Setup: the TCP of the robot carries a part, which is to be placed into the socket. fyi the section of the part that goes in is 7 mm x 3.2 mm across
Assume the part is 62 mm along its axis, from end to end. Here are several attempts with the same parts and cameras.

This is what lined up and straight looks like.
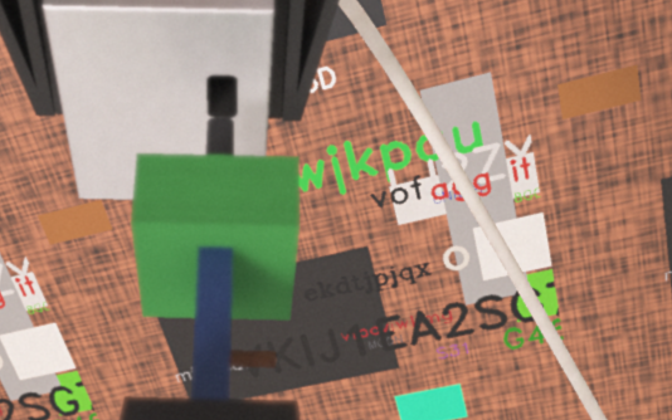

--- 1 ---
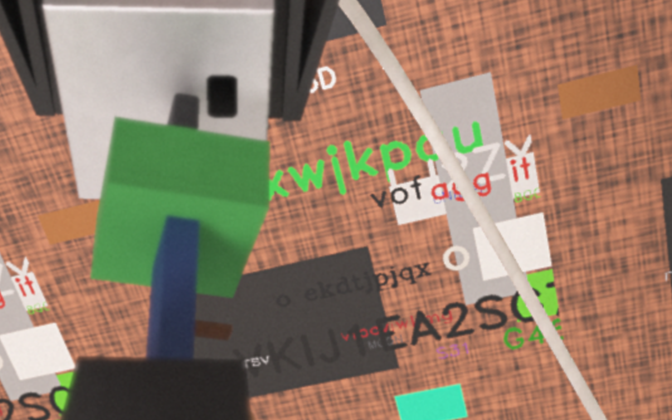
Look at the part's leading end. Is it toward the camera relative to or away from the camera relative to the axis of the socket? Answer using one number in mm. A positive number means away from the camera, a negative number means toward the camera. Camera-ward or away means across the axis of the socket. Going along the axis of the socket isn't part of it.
1
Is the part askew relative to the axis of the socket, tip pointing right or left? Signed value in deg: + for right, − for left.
0
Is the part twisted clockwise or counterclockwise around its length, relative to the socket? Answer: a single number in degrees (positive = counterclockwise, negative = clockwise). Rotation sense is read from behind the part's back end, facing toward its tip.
-12
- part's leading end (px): (182, 112)
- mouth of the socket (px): (222, 97)
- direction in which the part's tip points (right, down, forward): [0.02, -0.87, 0.49]

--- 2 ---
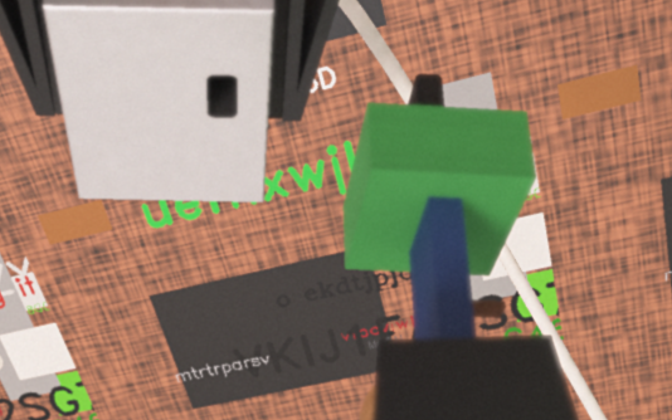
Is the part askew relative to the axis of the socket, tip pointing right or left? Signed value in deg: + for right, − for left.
0
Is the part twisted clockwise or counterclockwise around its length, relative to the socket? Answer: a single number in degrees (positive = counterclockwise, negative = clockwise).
-3
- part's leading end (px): (423, 93)
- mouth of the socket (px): (222, 97)
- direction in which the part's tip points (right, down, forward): [0.03, -0.87, 0.49]

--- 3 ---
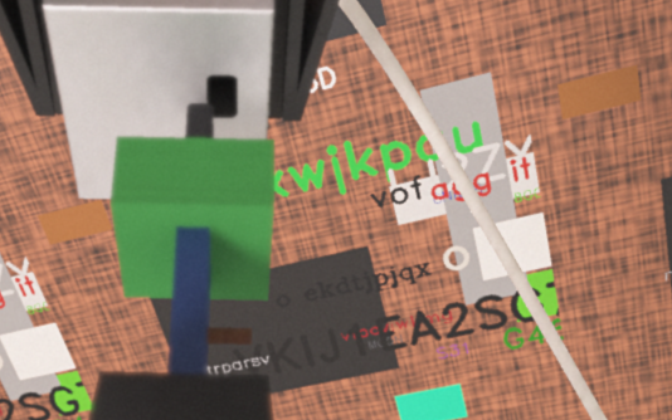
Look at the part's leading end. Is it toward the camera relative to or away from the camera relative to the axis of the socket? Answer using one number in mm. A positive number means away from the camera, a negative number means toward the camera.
2
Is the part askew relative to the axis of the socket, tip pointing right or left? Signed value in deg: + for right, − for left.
0
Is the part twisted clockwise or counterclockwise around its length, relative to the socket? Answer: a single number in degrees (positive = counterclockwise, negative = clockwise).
0
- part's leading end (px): (200, 121)
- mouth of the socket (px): (222, 97)
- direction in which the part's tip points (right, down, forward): [0.03, -0.87, 0.49]

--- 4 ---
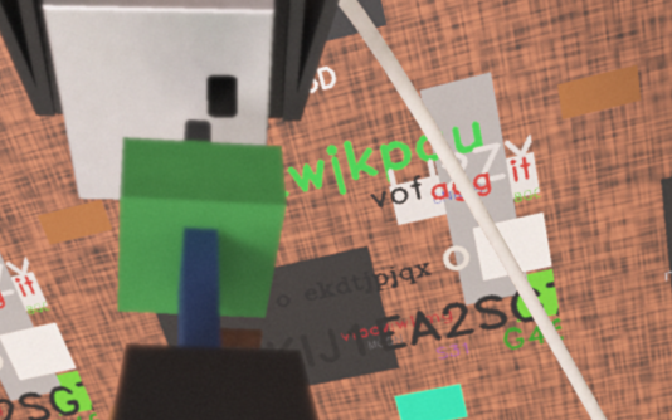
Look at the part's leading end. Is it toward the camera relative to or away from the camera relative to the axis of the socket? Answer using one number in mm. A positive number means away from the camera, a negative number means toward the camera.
2
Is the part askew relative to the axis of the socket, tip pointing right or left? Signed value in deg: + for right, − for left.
-2
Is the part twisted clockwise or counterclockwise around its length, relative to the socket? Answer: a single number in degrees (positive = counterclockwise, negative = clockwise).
-5
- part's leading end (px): (196, 140)
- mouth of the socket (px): (222, 97)
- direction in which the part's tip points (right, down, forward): [-0.02, -0.80, 0.60]

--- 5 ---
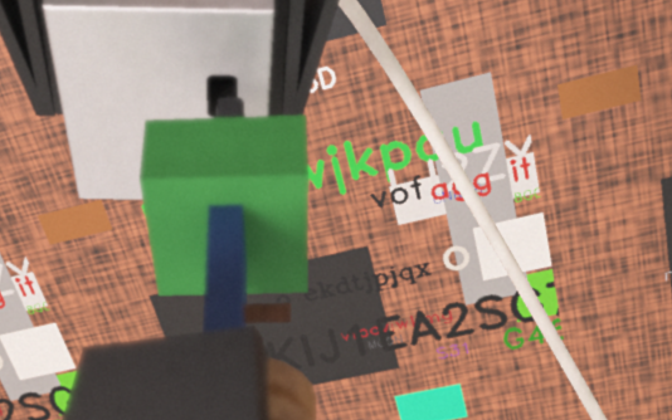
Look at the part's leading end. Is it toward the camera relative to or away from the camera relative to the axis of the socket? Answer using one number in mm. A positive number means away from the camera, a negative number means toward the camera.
0
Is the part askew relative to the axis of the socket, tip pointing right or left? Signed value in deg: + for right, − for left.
0
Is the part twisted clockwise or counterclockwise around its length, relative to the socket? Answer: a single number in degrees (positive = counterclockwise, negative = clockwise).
4
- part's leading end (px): (231, 119)
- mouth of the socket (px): (222, 97)
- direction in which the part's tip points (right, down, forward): [0.02, -0.80, 0.60]

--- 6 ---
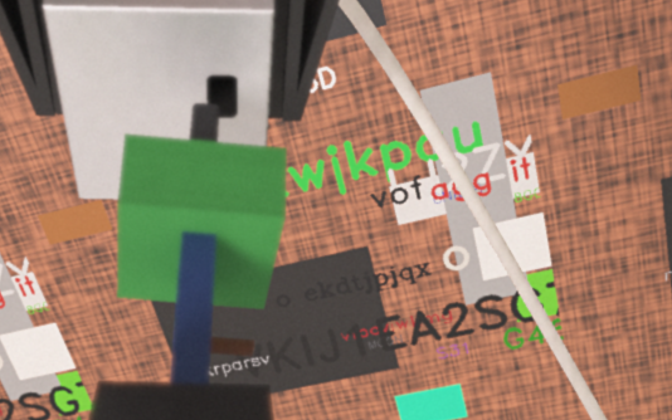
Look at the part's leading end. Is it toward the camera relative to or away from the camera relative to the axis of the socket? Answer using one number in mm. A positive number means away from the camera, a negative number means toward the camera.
-1
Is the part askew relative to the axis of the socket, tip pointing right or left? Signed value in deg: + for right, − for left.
1
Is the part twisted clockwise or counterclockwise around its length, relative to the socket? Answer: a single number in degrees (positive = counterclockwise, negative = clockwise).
-5
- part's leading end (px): (204, 122)
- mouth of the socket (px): (222, 97)
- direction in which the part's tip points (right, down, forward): [0.04, -0.88, 0.48]

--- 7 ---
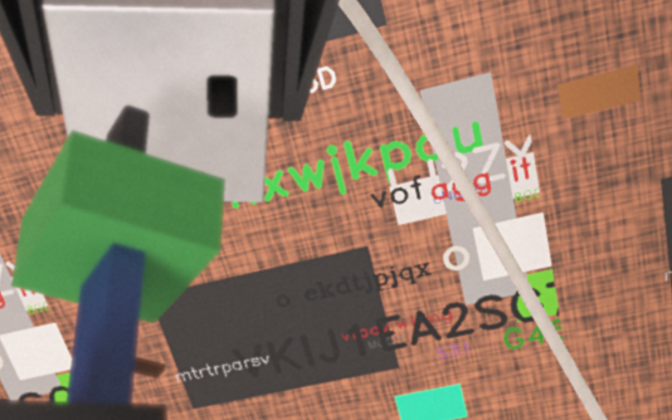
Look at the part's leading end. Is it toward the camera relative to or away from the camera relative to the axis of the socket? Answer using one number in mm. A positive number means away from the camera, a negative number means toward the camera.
-2
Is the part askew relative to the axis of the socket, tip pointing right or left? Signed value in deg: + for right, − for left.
1
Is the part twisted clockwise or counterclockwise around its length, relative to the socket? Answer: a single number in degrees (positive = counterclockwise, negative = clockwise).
-26
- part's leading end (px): (127, 123)
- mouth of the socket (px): (222, 97)
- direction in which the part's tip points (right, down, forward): [0.05, -0.90, 0.44]
